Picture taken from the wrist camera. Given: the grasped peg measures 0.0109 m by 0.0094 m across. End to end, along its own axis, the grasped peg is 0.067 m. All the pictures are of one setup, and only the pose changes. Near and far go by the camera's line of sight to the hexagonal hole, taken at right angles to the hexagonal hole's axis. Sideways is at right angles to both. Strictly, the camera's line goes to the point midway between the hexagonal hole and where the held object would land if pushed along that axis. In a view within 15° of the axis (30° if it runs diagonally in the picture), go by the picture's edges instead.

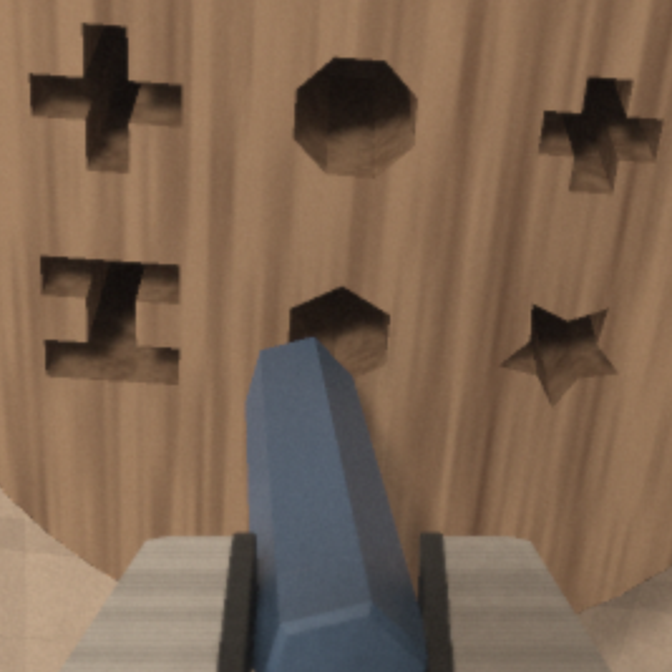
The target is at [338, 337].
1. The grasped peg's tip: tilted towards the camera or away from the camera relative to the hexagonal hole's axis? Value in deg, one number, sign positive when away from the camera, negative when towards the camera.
+16
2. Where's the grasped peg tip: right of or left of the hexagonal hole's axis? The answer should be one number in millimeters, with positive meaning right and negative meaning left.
-3.7
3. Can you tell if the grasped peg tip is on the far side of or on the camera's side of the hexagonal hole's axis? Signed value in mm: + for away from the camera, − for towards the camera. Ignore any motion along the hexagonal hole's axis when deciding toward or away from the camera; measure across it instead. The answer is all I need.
+3.9

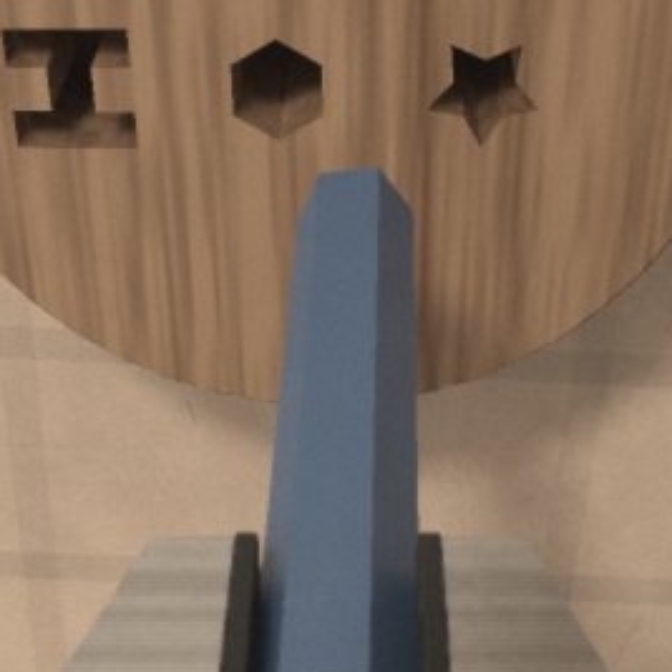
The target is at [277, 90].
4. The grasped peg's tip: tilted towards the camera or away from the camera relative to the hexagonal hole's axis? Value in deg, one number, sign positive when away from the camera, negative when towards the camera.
-1
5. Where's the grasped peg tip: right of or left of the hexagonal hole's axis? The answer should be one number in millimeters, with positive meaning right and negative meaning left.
+8.9

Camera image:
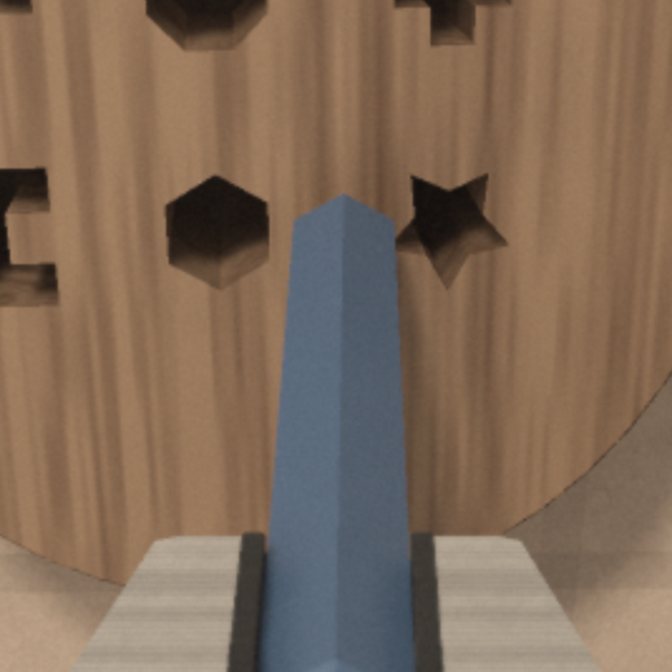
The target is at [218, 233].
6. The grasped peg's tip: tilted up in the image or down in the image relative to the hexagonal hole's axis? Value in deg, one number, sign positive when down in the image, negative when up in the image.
-10
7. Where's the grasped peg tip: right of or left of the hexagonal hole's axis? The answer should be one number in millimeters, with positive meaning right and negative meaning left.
+11.9
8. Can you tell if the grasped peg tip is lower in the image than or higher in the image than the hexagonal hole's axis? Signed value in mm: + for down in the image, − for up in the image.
+0.3

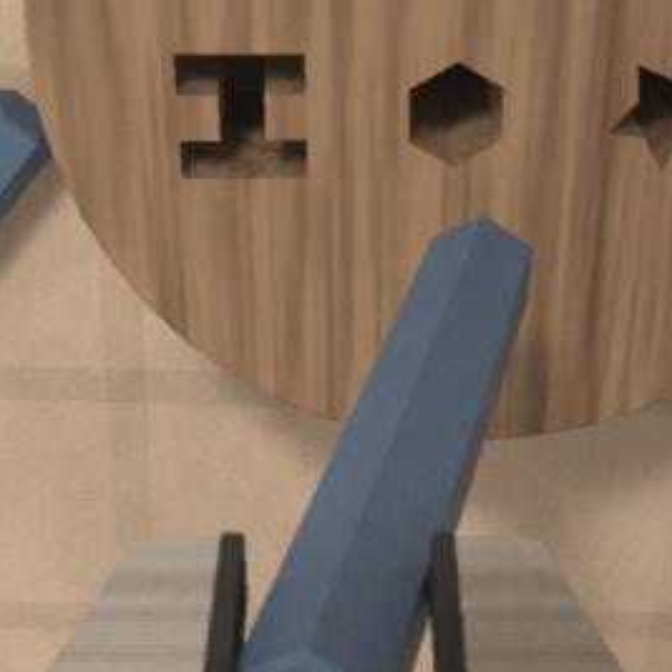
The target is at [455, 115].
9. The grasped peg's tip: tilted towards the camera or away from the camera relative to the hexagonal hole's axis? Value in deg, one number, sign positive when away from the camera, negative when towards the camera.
+5
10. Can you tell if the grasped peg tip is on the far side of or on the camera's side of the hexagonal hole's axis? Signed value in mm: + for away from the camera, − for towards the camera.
+5.7

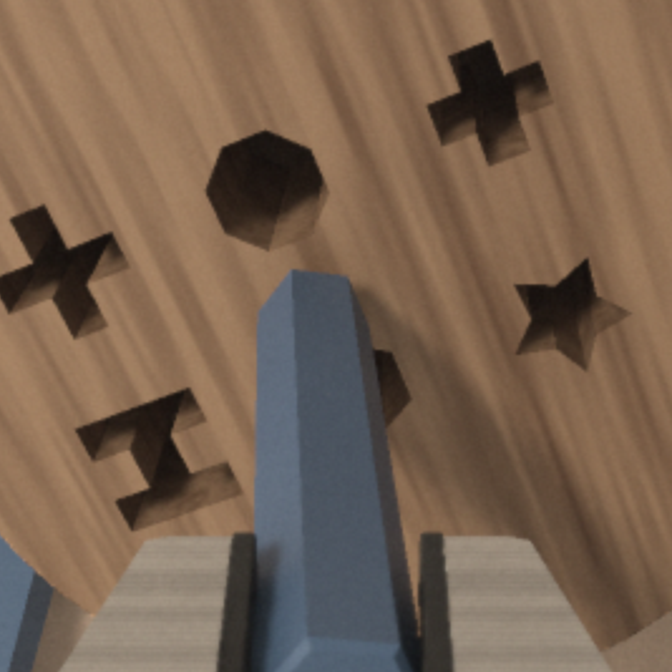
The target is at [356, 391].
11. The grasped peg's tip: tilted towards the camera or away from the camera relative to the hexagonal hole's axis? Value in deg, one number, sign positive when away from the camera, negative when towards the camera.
+3
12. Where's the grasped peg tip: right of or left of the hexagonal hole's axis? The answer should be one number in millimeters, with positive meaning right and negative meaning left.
-5.3
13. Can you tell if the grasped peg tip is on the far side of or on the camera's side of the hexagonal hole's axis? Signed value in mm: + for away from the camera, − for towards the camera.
-8.7

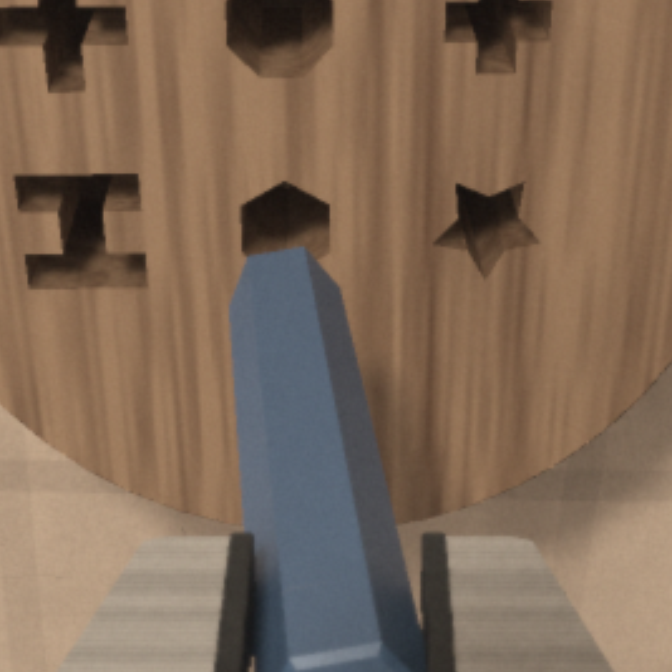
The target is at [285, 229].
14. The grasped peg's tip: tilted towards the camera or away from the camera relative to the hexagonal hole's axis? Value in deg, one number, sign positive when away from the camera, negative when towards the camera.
+4
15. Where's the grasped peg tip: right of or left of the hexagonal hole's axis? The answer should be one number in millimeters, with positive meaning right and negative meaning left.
-0.1
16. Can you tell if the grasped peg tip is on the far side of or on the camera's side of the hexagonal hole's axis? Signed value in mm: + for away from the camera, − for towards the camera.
-3.6

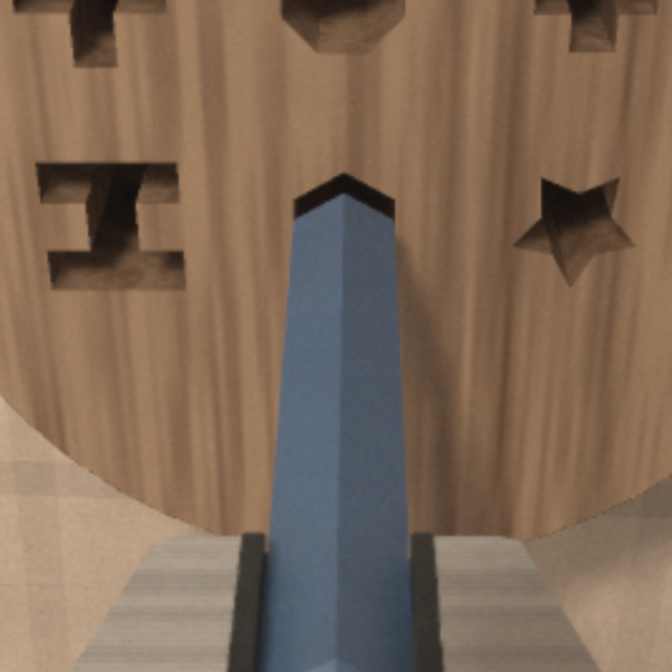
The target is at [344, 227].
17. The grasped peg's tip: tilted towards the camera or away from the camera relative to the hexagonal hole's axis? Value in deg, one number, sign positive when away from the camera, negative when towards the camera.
0
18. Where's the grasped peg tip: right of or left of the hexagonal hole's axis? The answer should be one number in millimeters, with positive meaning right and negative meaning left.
0.0
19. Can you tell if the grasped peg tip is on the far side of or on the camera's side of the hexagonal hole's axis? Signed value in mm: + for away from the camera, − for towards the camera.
0.0

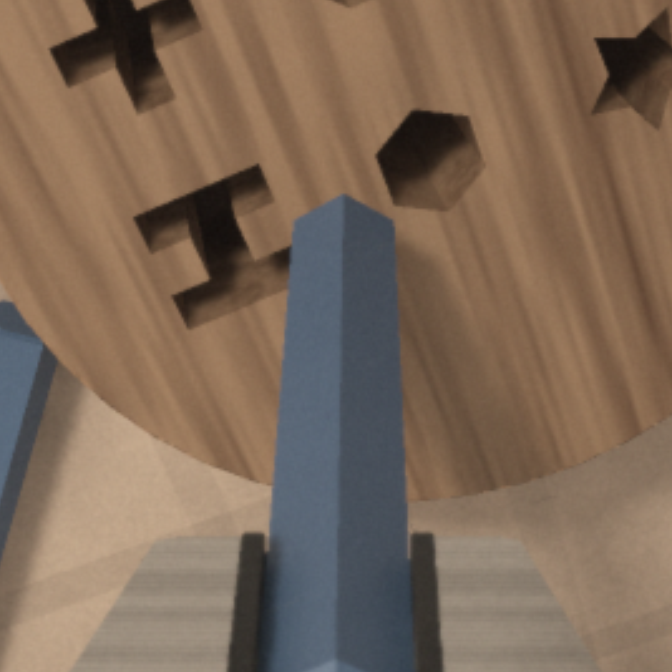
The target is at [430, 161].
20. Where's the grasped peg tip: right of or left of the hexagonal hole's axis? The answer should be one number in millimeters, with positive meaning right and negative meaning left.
-11.1
